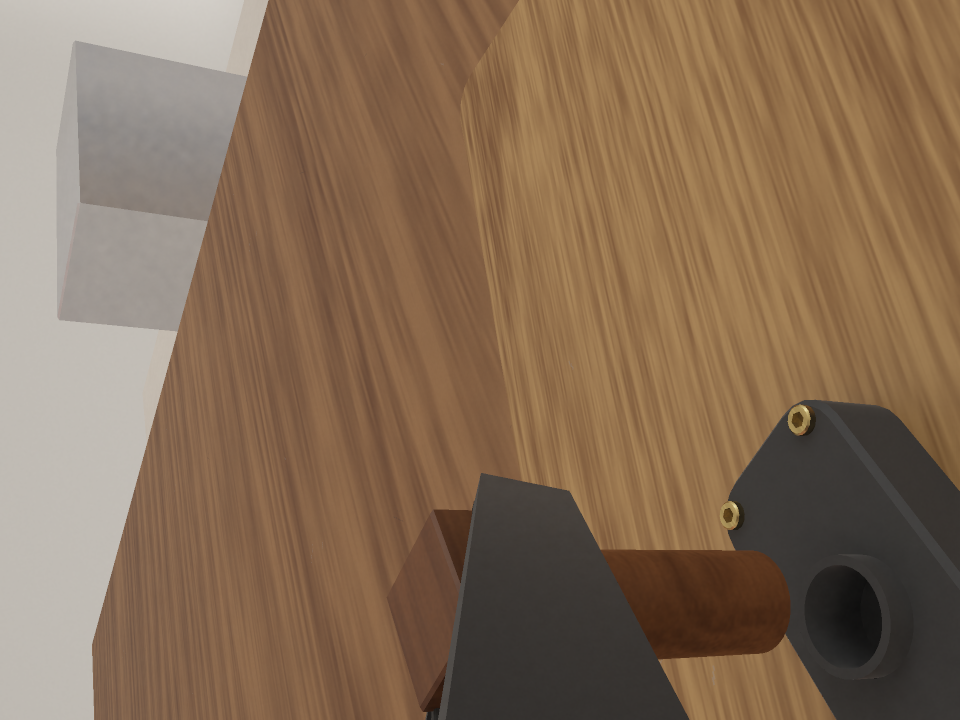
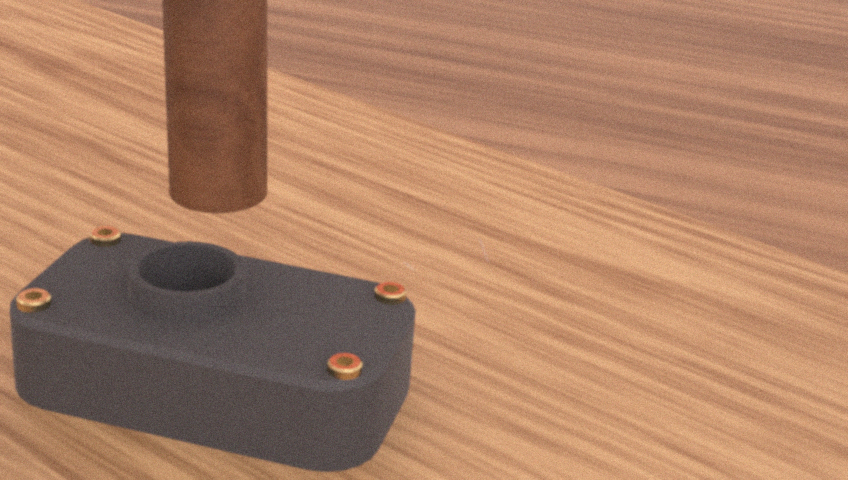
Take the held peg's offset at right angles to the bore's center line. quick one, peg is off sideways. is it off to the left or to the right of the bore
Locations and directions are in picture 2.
to the right

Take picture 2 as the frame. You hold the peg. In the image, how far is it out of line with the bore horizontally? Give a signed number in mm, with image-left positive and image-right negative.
-5 mm
